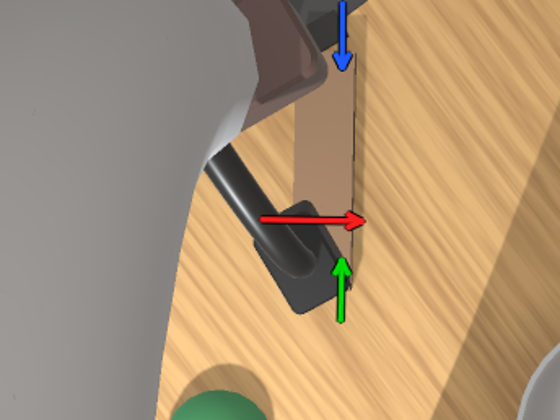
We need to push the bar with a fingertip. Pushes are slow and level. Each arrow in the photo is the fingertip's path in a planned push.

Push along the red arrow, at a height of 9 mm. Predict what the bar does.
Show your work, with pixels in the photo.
The push goes from (262, 219) to (361, 221).
In the photo, it goes mostly right.
The center of mass is at (324, 170).
The push's line passes below the center of mass.
Pushing right, below the center of mass, turns it counterclockwise.
Answer: It slides, and turns counterclockwise by about 35° (seen from above).
